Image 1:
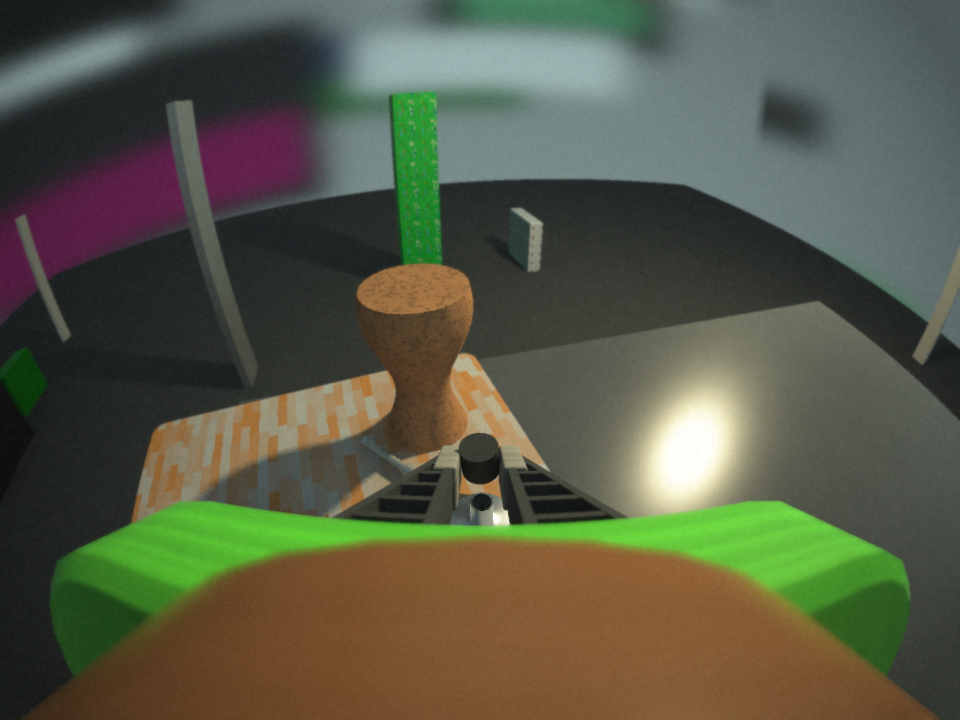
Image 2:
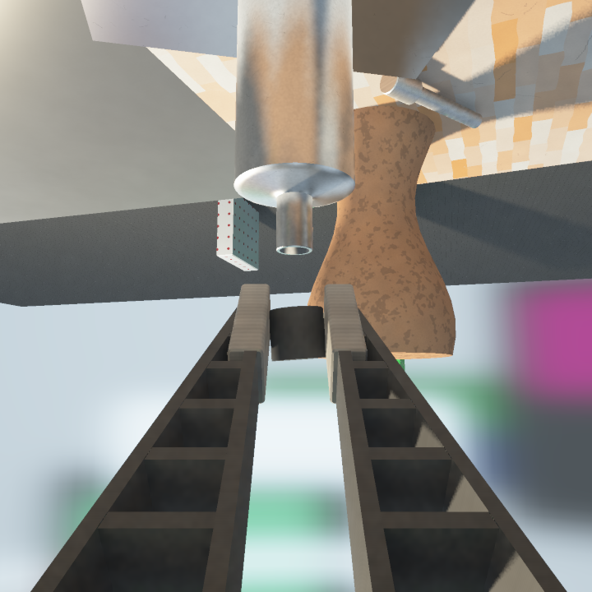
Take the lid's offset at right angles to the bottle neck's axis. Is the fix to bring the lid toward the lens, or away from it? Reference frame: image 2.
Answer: Toward the lens, 5 mm.
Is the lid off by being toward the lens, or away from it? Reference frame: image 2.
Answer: Away from the lens, 5 mm.
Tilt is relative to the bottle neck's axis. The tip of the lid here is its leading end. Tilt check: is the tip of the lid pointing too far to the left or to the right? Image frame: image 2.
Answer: left
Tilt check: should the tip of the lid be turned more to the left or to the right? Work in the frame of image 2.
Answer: right
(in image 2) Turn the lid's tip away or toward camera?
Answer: away
